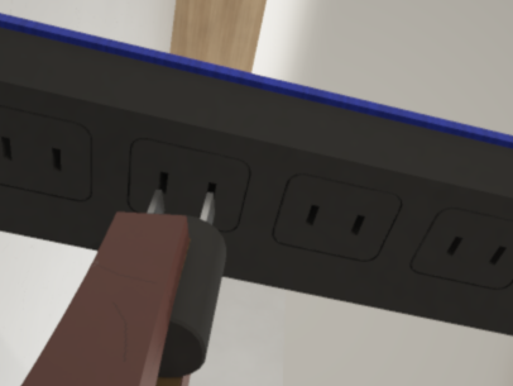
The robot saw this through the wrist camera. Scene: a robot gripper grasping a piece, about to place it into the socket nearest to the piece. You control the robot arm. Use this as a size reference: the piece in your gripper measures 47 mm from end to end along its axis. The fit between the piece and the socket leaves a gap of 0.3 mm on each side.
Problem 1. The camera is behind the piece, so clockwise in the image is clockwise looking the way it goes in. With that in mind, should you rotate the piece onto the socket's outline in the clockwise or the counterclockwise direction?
Rotate it in the clockwise direction.
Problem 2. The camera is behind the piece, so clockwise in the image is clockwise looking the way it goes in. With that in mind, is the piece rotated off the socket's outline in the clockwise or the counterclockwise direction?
It's rotated off in the counterclockwise direction.
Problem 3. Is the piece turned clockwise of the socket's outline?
No.
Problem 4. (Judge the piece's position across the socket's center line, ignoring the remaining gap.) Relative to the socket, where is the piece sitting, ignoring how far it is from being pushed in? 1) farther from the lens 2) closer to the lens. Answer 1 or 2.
2
